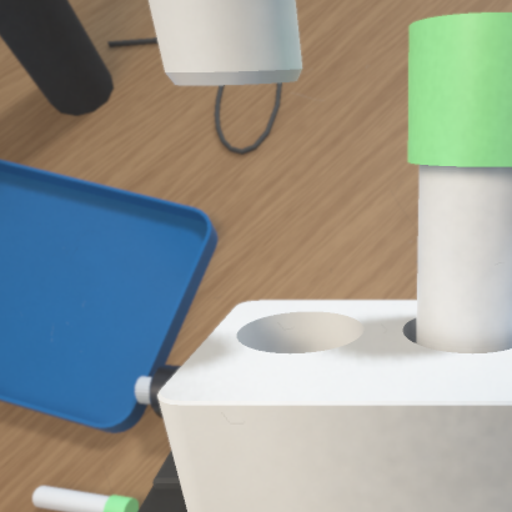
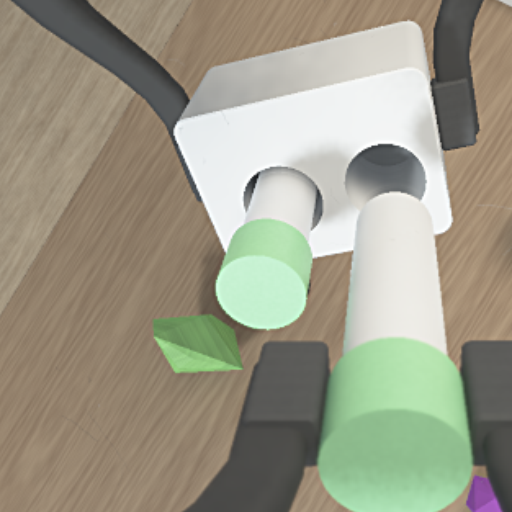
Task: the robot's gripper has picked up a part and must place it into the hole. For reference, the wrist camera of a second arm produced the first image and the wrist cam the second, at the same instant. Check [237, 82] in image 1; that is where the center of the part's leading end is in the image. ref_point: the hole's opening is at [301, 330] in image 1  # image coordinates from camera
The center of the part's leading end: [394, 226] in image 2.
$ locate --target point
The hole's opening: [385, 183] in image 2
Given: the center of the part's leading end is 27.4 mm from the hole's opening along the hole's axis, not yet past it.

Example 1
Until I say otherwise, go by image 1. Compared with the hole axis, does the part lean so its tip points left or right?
Right
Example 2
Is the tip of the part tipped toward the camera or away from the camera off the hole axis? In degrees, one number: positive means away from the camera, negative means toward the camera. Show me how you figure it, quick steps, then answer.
If it were straight, the part would be seen about 93° from end-on
It's seen about 88° from end-on
Its back end leans 93 - 88 = 5° toward the camera, so its tip points away from the camera
So: 5
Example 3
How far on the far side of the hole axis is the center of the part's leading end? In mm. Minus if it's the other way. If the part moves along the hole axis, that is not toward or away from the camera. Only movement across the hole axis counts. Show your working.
Image 1: tip at [237, 82], hole at [301, 330]
Image 2: tip at [394, 226], hole at [385, 183]
Let g be the gap along the axis, d the offset away from image 1's camera, and s the offset to the right in image 1
s ≈ -4.0 mm
In image 1 it looks 24.5 mm out along the axis: 0.95 g + 0.32 d + 0.01 s = 24.5
In image 2 it looks 7.2 mm out along the axis: 0.45 g + 0.8 d + 0.39 s = 7.2
Solving: g = 27.3 mm, d = -4.4 mm
So: -4.4
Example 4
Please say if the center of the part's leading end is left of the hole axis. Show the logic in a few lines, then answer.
Tip at [237, 82], hole at [301, 330]
Gap along the axis ≈ 27.4 mm
Pushed straight in, it lands at [271, 344]
Its miss has a component of 31.2 px left
Scale that way ≈ 7.82 px/mm
Offset = 31.2 / 7.82 = 4.0 mm
So: Yes
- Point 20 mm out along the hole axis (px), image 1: [284, 162]
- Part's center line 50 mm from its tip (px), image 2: [395, 416]
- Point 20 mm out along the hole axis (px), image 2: [384, 233]
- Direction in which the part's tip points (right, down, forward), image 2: [0.01, -0.59, 0.81]
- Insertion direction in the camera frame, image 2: [0.01, -0.66, 0.75]
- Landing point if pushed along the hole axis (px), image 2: [394, 156]
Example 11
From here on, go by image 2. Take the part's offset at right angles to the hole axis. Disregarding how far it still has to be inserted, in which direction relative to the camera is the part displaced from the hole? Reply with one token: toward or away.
toward
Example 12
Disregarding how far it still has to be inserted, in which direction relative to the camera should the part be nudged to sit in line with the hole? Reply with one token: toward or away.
away
